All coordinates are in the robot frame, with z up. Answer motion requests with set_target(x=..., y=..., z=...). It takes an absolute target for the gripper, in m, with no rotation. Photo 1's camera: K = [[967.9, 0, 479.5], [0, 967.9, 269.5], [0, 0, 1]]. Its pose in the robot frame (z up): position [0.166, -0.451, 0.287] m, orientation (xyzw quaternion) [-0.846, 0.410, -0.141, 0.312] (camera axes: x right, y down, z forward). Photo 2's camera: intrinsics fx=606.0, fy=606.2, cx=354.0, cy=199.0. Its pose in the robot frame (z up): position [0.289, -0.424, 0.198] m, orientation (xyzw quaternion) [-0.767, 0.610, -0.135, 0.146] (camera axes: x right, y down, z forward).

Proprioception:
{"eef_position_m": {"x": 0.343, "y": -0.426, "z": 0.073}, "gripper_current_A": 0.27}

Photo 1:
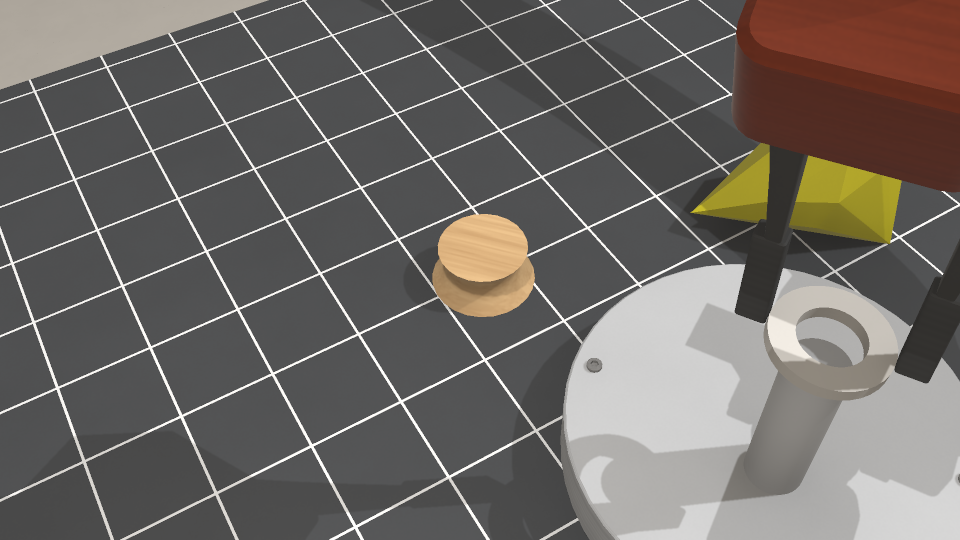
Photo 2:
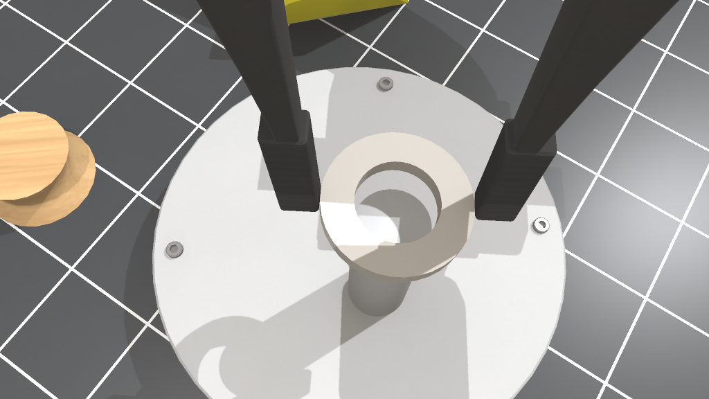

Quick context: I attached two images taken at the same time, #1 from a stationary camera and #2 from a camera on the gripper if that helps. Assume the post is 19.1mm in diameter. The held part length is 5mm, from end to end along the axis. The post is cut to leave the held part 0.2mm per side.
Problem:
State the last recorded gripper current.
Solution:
0.27 A
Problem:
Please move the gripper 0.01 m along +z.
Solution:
set_target(x=0.343, y=-0.426, z=0.083)
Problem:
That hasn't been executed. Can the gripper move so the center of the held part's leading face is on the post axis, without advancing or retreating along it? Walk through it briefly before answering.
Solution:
Now at {"x": 0.343, "y": -0.426, "z": 0.073}
Move by {"x": -0.001, "y": 0.000, "z": 0.000}
x: 0.343 - 0.001 = 0.342
y: -0.426 + 0.000 = -0.426
z: 0.073 + 0.000 = 0.073
=> set_target(x=0.342, y=-0.426, z=0.073)
